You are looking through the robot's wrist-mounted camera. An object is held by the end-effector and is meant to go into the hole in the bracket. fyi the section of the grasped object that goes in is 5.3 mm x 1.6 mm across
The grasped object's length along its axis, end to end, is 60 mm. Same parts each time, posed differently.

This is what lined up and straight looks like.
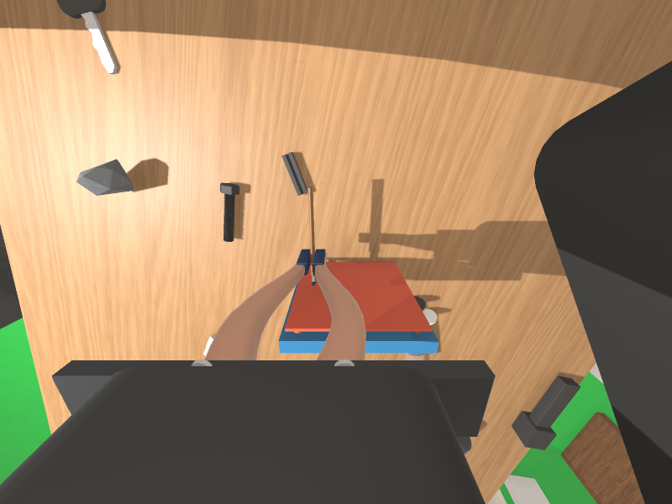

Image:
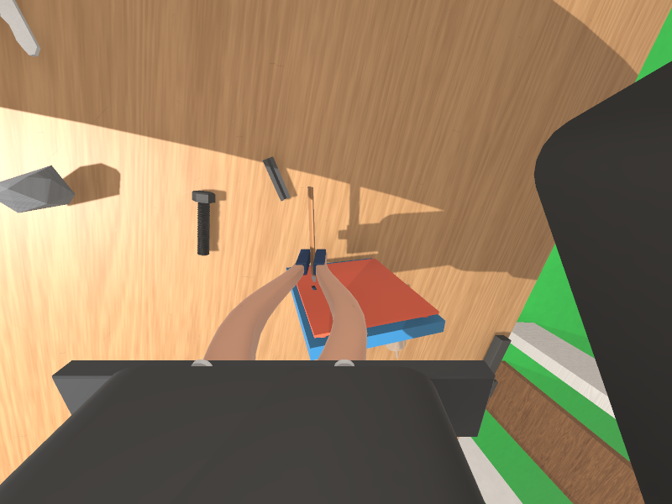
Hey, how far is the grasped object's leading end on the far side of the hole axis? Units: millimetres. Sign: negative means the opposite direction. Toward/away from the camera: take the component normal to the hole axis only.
0
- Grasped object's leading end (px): (313, 280)
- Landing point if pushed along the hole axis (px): (313, 287)

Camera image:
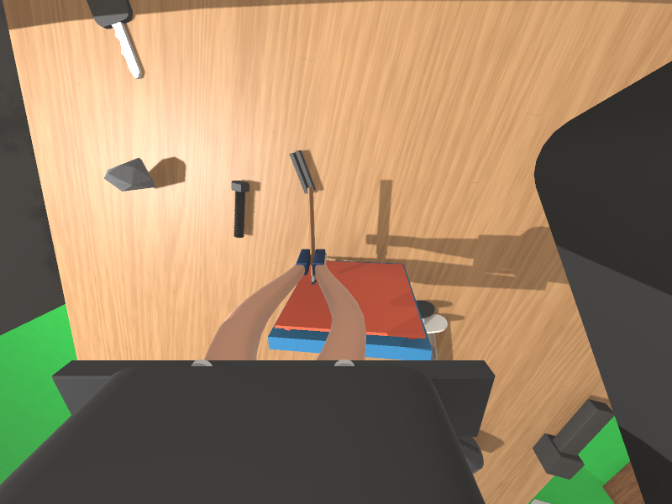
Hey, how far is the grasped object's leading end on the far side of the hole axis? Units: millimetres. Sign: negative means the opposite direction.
0
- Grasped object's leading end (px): (313, 280)
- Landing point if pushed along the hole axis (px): (313, 281)

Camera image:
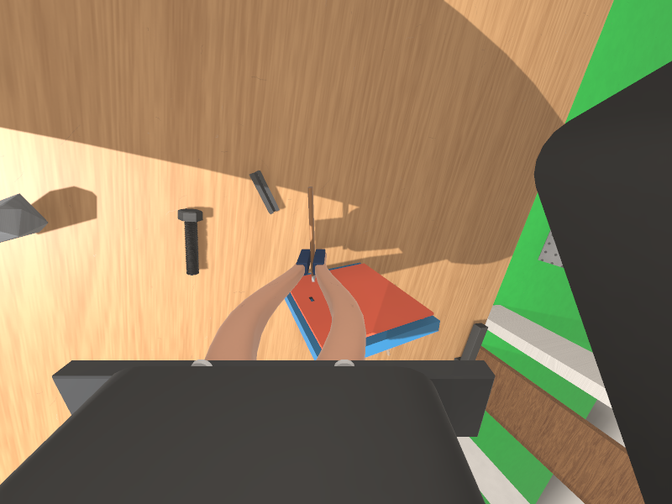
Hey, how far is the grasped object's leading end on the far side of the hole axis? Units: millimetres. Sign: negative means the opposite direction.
1
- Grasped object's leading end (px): (313, 280)
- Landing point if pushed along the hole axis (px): (314, 298)

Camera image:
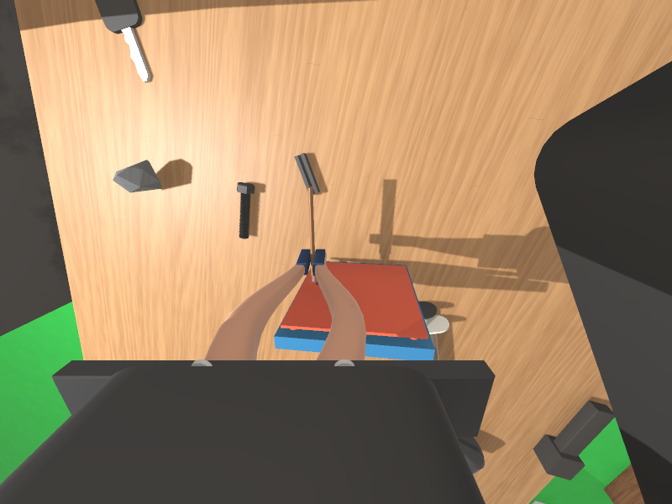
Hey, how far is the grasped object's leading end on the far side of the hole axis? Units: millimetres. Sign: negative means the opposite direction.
-2
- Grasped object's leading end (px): (313, 280)
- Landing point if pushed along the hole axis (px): (313, 284)
